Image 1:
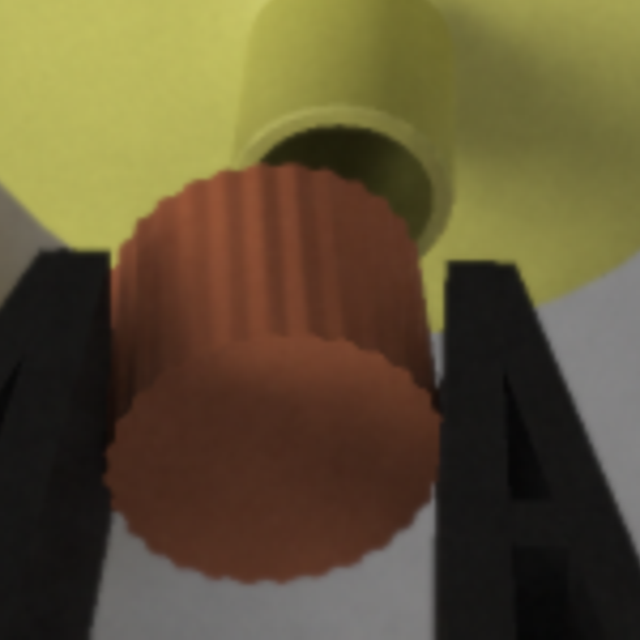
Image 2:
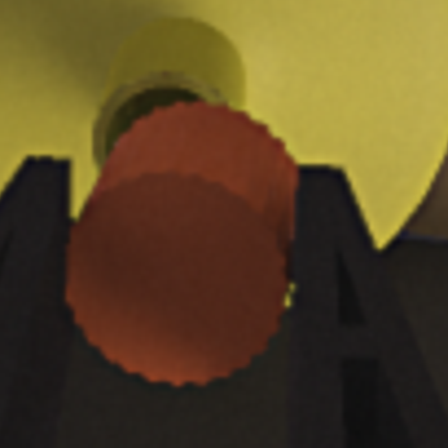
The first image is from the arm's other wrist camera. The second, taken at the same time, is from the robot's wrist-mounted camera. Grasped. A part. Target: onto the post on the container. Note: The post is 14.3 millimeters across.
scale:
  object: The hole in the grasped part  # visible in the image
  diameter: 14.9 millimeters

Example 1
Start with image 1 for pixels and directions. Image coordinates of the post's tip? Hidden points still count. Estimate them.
(340, 198)
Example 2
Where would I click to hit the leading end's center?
(266, 286)
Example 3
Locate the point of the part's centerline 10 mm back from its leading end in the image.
(274, 412)
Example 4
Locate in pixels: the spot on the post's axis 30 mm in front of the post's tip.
(312, 591)
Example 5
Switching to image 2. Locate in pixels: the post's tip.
(166, 145)
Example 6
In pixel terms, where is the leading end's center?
(203, 199)
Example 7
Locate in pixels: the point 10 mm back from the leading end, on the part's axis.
(182, 256)
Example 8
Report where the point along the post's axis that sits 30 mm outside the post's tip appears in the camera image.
(135, 321)
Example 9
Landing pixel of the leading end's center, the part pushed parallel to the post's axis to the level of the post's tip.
(208, 154)
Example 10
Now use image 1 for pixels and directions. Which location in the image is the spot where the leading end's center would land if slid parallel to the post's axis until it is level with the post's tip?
(277, 186)
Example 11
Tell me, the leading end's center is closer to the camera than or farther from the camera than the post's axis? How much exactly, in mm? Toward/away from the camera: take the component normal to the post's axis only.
0.6 mm closer
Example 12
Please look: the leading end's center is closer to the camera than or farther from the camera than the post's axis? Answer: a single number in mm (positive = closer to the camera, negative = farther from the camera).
+0.6
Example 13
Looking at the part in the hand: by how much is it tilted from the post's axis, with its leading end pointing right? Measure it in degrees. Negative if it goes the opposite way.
-7
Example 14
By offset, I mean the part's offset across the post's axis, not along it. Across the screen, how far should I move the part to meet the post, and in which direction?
4.0 mm to the right
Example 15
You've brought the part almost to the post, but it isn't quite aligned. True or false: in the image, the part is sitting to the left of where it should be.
True
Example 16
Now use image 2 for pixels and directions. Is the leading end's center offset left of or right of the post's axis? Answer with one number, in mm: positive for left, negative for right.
-4.1
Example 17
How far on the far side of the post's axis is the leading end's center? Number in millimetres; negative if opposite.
+0.4
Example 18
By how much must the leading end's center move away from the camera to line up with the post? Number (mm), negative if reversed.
-0.4
